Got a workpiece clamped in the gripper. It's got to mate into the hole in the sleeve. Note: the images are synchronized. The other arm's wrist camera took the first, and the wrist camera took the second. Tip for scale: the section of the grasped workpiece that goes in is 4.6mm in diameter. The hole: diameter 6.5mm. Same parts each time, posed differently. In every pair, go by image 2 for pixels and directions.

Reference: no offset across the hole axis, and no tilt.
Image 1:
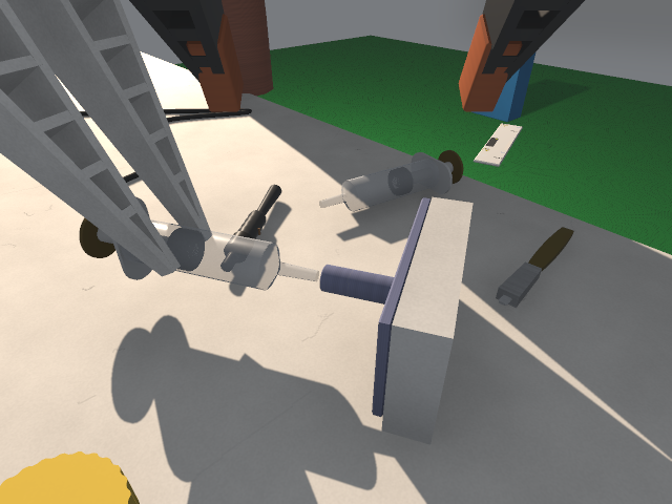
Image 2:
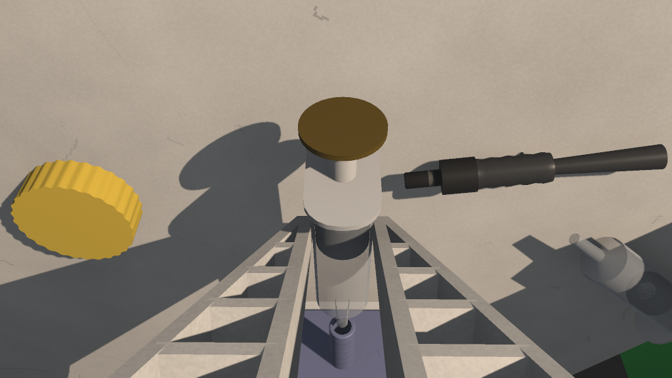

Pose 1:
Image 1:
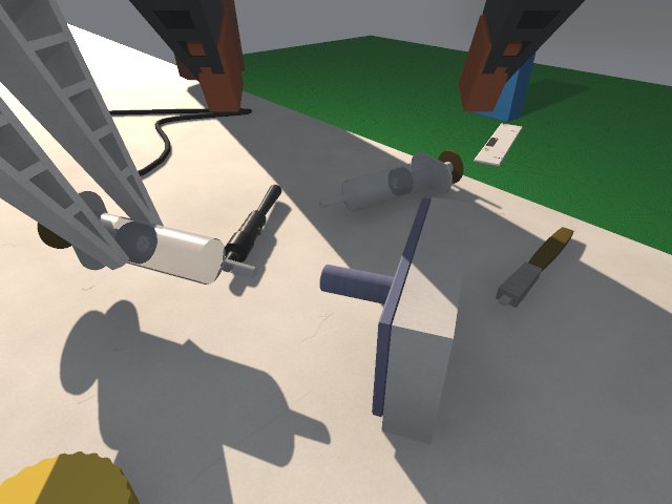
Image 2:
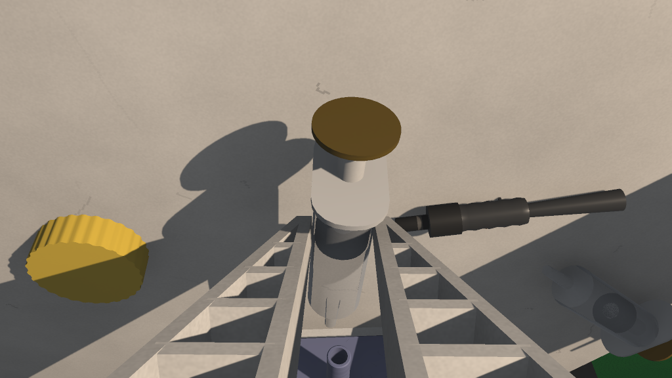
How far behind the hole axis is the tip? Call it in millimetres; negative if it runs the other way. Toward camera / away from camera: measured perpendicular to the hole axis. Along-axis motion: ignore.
0.7
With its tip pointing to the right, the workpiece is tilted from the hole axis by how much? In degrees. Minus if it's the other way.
-3

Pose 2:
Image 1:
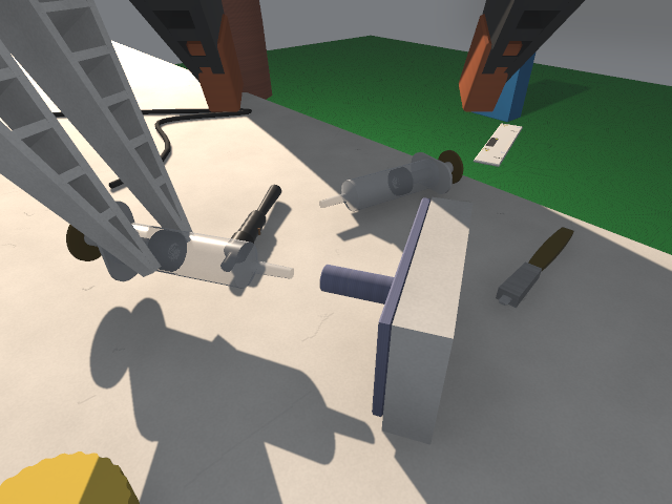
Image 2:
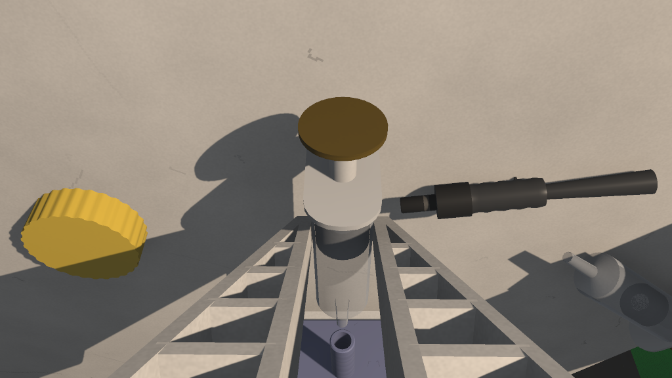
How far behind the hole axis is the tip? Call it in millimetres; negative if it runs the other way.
1.2
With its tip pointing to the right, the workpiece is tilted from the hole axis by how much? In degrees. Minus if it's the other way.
-1

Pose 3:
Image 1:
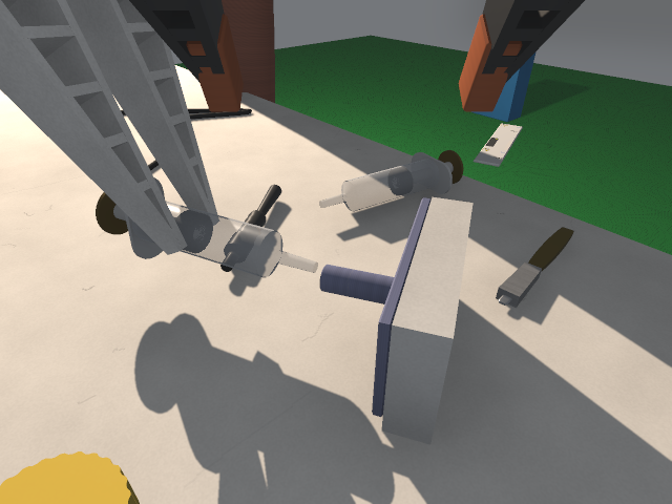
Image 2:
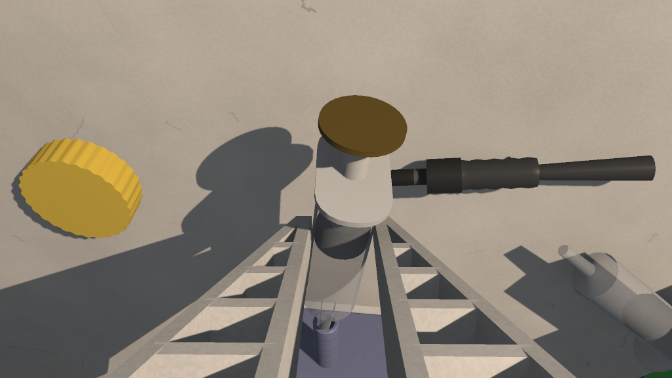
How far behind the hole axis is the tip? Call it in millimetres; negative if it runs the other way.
-3.4
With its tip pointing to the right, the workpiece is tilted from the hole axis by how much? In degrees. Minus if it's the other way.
-7

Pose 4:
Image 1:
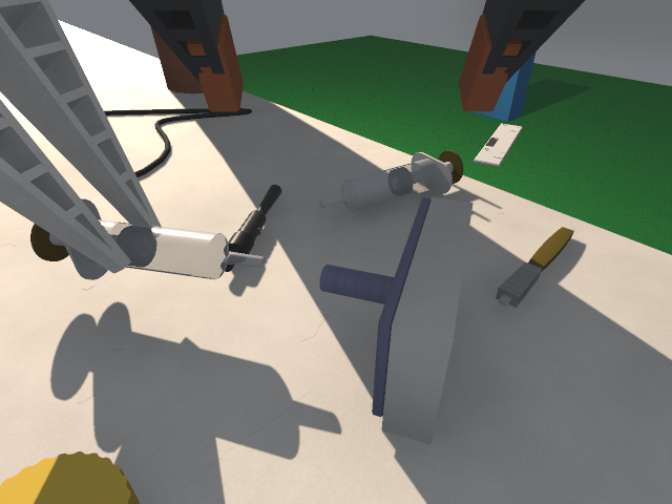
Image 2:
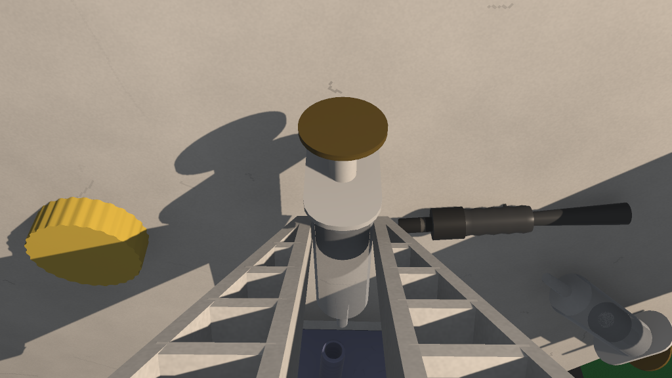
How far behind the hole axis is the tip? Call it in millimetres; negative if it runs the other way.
0.2
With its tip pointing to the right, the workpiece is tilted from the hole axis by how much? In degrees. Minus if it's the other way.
4

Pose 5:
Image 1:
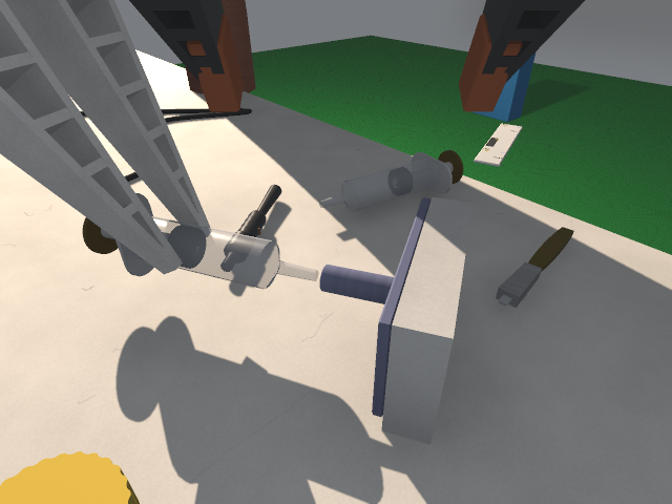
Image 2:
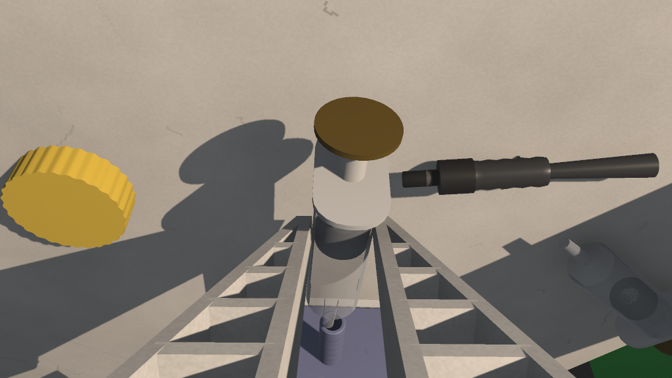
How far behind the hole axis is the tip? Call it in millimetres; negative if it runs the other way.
-1.6
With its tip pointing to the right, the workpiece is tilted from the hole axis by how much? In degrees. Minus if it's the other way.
-2
